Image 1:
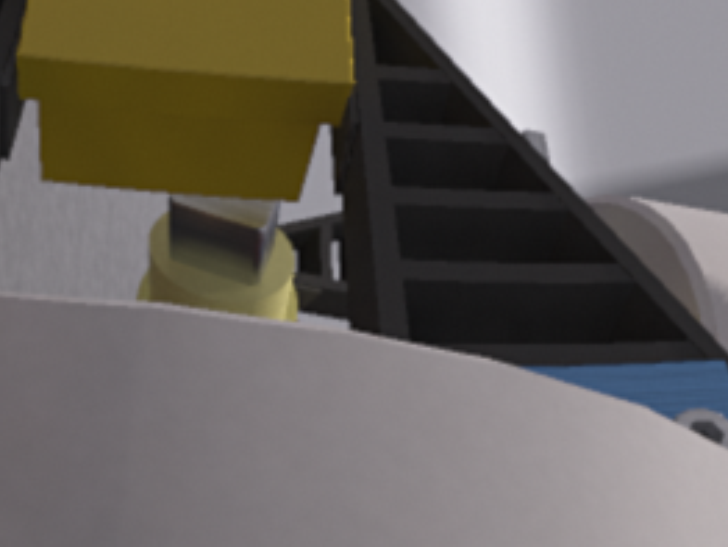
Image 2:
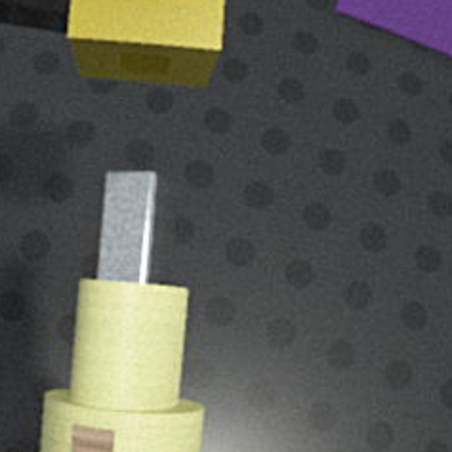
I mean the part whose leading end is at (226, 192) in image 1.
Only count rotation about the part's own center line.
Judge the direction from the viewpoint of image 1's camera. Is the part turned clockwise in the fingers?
Yes

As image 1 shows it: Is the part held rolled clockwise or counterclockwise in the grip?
Clockwise

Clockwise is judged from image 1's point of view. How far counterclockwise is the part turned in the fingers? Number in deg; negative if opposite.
-18.4
